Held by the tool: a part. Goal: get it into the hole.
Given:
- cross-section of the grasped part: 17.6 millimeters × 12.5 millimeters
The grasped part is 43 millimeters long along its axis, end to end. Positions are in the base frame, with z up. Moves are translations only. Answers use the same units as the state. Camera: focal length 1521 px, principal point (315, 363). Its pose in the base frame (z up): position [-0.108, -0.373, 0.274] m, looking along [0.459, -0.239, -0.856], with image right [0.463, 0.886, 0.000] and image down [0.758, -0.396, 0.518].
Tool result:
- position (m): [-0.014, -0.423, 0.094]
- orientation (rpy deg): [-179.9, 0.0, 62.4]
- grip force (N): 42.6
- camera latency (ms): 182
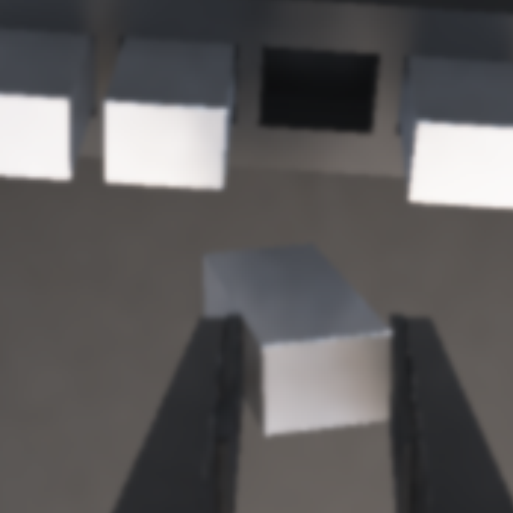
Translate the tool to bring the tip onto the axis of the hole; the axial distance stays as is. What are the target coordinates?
[-0.031, -0.404, 0.094]
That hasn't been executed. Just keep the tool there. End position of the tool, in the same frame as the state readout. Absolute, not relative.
[-0.014, -0.423, 0.094]
